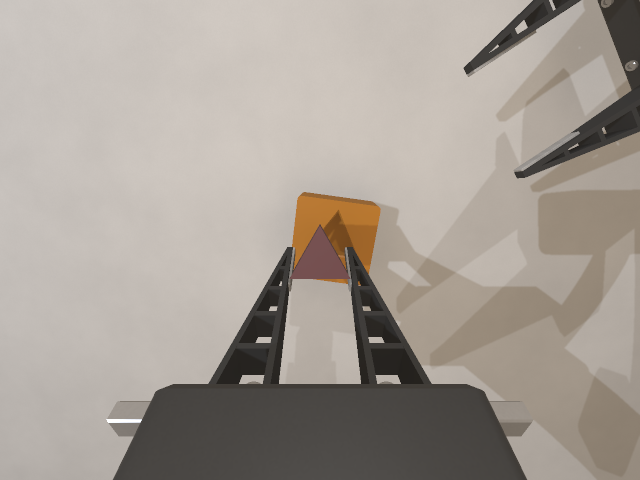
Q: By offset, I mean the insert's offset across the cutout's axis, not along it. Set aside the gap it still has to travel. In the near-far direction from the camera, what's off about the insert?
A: It's too far from the camera.
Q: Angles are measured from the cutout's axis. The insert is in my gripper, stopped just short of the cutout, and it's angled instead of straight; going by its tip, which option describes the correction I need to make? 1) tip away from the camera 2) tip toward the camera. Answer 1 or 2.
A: 2
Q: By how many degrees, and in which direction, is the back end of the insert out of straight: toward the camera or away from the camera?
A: 10°, toward the camera
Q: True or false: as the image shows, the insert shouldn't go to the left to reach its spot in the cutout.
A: True
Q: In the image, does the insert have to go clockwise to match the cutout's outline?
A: Yes.
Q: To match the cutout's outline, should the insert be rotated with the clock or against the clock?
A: with
